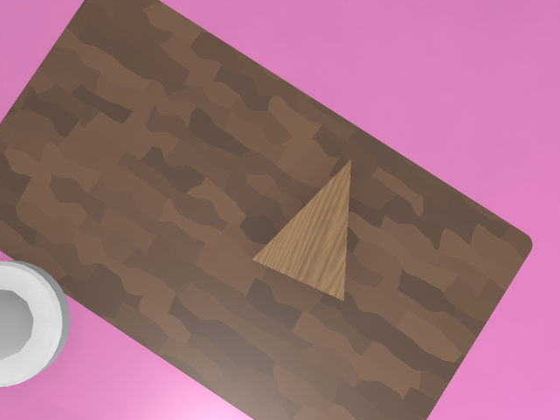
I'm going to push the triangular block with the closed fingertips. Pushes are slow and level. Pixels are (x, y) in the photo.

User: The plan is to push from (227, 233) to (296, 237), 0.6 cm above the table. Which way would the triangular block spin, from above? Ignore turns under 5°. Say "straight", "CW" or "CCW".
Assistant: CCW
